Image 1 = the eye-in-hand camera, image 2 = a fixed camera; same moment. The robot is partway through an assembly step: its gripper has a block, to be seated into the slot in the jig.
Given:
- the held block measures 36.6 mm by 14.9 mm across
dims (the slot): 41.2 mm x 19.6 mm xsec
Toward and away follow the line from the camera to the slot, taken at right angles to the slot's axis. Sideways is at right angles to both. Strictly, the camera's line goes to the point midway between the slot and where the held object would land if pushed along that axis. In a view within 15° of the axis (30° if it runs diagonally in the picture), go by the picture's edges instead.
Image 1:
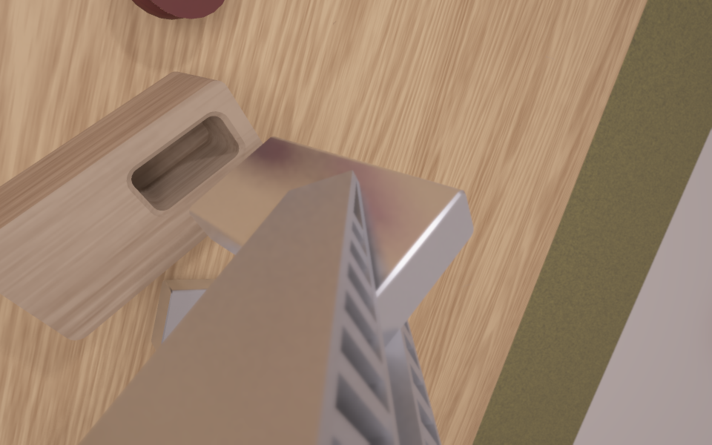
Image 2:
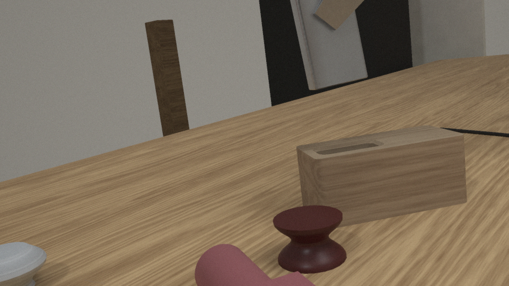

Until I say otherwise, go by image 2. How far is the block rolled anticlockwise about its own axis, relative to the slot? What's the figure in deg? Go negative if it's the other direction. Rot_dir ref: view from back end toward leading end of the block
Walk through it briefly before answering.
Across its leading end, its midline runs from (312, 90) to (363, 77)
Matched to the slot, that would run from (312, 90) to (363, 77)
So it's rolled about 0°
Answer: 0

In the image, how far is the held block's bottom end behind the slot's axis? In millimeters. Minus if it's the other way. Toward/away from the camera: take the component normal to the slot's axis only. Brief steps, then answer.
Image 2: leading end at (338, 83), slot at (348, 146)
Image 1: leading end at (244, 187), slot at (190, 164)
Let g be the gap along the axis, d the offset away from image 2's camera, and s the offset to the right in image 2
s ≈ -2.5 mm
In image 2 it looks 41.2 mm out along the axis: 0.98 g + 0.22 d = 41.2
In image 1 it looks -3.0 mm across the axis (down is positive): 0.63 d + 0.78 s = -3.0
Solving: g = 42.4 mm, d = -1.7 mm
Answer: -1.7

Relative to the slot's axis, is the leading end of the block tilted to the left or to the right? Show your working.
Leading end at (338, 83)
30 mm back along its center line: (328, 37)
If it were straight, that would be at (333, 36)
The difference has a component of 5.0 px to the left
At about 1.59 px/mm, that's 5.0 / 1.59 = 3.1 mm
Its back end leans asin(3.1 / 30) = 6° that way, so its leading end points to the right
Answer: Right

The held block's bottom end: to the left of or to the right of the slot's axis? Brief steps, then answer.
Leading end at (338, 83), slot at (348, 146)
Gap along the axis ≈ 42.6 mm
Pushed straight in, it lands at (344, 147)
Its miss has a component of 3.8 px to the left
Scale that way ≈ 1.53 px/mm
Offset = 3.8 / 1.53 = 2.5 mm
Answer: Left

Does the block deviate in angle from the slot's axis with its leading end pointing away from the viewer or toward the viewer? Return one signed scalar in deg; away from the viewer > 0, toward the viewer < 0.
-1

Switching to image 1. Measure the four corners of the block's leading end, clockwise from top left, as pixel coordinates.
(188, 209), (273, 135), (291, 167), (213, 240)

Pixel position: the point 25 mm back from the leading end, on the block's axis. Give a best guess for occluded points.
(292, 208)

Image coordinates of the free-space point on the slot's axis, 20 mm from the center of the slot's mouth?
(210, 177)

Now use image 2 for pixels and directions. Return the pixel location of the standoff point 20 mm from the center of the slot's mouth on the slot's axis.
(345, 117)

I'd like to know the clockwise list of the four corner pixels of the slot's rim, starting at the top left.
(314, 149), (370, 139), (383, 144), (323, 154)

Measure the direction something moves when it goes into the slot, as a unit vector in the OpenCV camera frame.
[0.12, 0.98, 0.18]

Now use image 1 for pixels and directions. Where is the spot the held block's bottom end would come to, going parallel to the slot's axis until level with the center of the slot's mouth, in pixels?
(195, 158)

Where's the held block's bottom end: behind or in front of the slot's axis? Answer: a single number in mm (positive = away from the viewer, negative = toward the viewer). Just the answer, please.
0.3

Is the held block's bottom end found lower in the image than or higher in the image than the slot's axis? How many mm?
3.0 mm higher

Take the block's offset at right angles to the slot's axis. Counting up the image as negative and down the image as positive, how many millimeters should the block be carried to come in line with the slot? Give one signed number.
+3.0 mm
